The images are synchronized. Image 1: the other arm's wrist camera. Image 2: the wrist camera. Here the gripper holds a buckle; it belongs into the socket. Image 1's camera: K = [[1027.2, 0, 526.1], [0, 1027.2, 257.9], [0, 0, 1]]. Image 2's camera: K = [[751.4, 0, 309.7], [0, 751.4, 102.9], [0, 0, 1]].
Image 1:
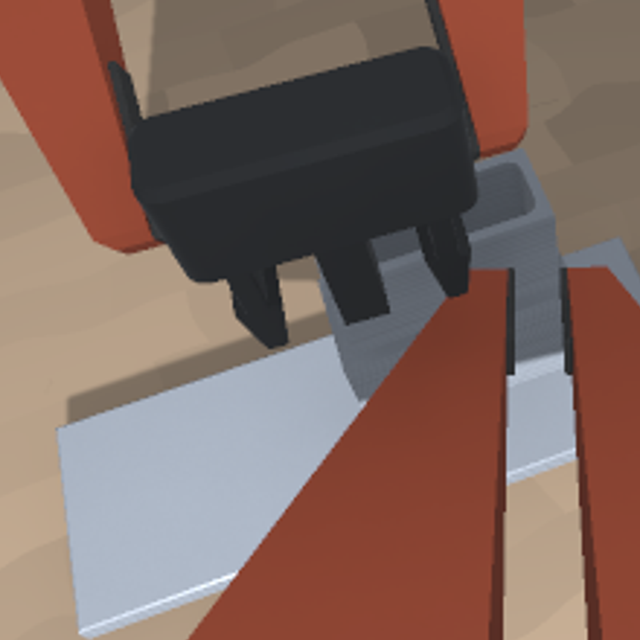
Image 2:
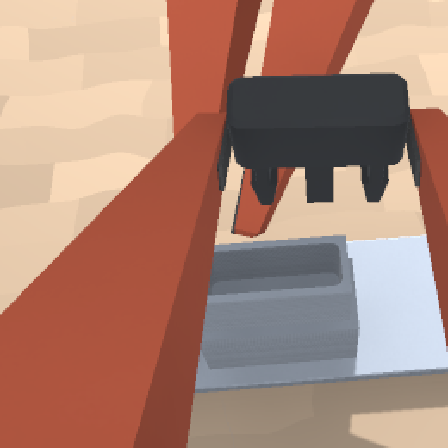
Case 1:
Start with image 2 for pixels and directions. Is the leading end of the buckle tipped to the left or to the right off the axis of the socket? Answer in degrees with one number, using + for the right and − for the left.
0
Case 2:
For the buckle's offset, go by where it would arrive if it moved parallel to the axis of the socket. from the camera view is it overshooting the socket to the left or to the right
to the right
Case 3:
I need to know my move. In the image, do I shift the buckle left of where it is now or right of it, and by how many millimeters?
Left of it, 11 mm
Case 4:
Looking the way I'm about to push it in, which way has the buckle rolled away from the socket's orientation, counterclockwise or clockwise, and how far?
Clockwise, 3°.
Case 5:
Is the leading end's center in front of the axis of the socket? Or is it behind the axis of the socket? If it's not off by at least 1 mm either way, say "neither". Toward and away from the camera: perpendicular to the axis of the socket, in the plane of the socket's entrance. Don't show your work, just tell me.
behind
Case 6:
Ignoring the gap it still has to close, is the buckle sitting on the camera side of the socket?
No
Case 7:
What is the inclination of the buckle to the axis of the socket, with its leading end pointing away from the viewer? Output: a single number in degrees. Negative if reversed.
0
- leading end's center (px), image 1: (362, 294)
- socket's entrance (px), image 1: (428, 216)
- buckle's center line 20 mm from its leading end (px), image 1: (324, 196)
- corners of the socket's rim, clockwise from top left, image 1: (316, 223), (516, 158), (540, 209), (333, 278)
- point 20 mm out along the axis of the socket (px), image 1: (403, 120)
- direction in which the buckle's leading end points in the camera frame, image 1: [0.07, 0.54, 0.84]
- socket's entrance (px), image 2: (271, 268)
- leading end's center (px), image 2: (319, 186)
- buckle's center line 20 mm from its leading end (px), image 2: (318, 136)
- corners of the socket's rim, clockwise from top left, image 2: (201, 252), (339, 241), (343, 285), (200, 296)
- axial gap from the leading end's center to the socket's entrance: 8 mm
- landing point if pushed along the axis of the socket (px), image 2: (320, 204)
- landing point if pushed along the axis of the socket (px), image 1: (375, 326)
